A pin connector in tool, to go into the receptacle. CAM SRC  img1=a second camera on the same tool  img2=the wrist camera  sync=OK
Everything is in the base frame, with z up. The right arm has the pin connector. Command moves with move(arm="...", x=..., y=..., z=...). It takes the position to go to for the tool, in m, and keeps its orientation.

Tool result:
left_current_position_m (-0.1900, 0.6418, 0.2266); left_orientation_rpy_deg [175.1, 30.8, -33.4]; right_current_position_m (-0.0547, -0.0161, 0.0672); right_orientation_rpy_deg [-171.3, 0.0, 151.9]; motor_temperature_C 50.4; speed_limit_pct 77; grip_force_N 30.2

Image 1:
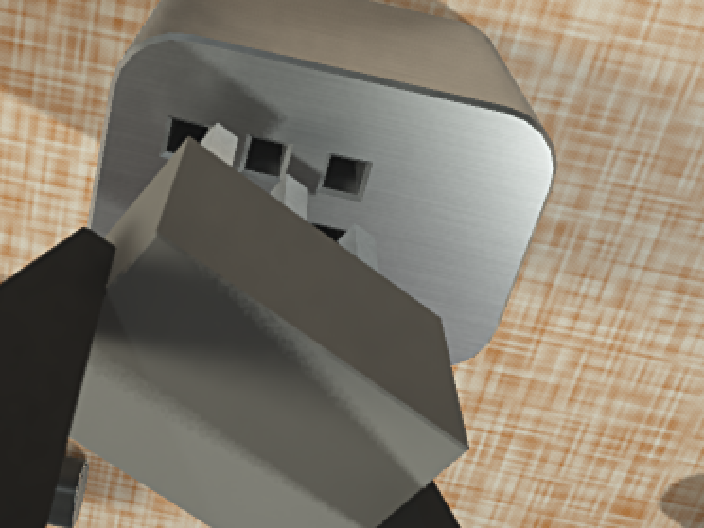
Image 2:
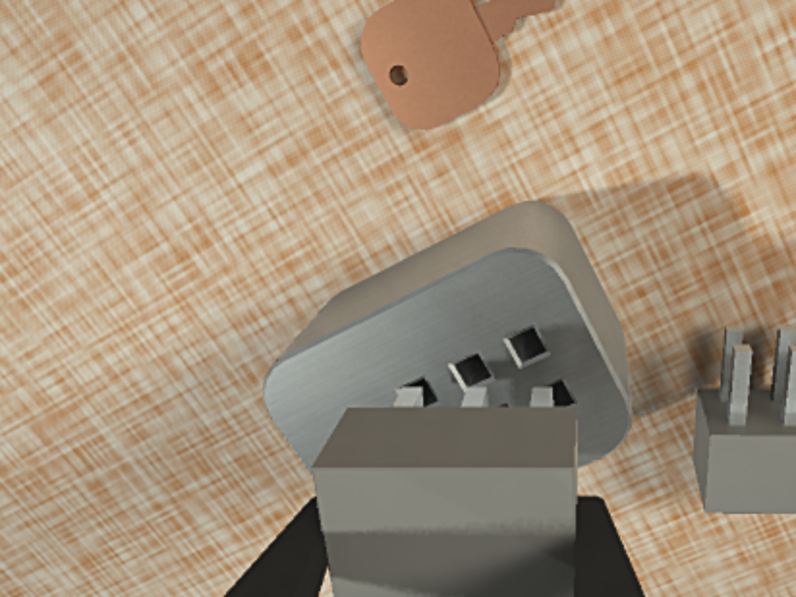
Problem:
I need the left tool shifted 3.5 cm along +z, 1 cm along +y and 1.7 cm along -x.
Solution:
move(arm="left", x=-0.2070, y=0.6518, z=0.2616)
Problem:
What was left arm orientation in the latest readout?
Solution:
[175.1, 30.8, -33.4]
